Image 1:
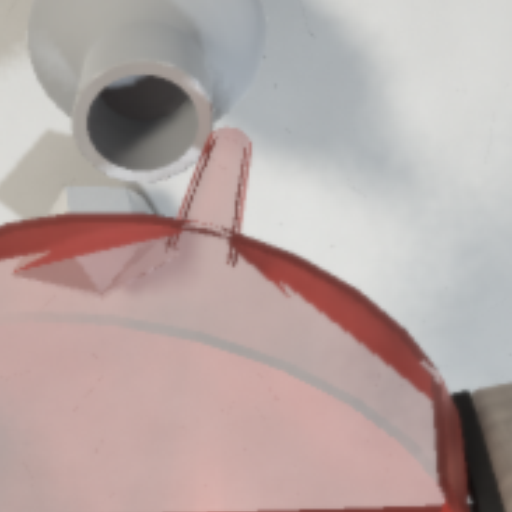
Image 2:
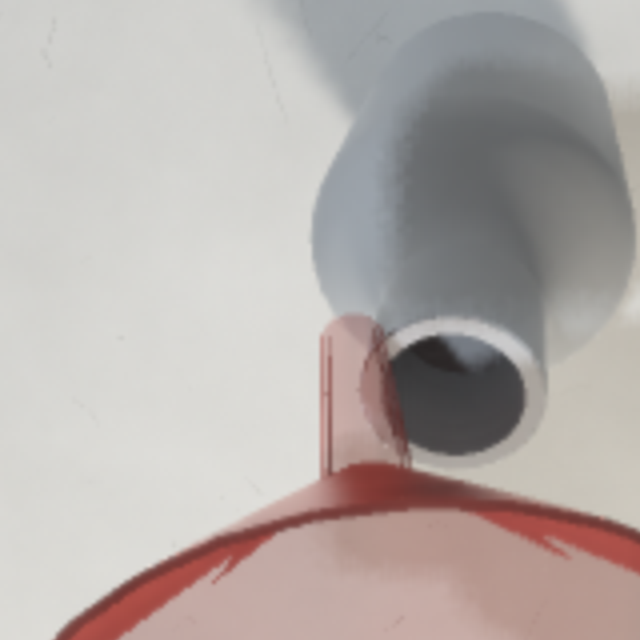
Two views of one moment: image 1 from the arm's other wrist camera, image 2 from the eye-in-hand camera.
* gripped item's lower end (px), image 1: [228, 147]
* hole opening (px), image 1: [142, 124]
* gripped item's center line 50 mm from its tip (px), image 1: [171, 376]
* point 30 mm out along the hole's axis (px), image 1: [138, 228]
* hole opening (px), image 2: [452, 396]
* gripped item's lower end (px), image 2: [352, 341]
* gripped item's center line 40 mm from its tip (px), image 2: [378, 590]
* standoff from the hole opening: 1 mm
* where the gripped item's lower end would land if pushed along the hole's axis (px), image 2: [354, 335]
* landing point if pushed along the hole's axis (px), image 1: [228, 143]
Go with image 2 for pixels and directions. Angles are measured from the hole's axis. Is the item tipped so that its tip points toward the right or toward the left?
Its tip points toward the left.
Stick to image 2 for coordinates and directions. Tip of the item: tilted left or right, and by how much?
Left by 11°
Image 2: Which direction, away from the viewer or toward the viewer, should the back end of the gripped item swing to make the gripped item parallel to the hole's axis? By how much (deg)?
0°
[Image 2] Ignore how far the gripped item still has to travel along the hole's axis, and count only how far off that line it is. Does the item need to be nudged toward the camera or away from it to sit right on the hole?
Away from it
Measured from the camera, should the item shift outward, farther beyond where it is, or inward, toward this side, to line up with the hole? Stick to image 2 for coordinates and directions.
Outward
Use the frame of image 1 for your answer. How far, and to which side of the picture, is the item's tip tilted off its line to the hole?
11° to the right
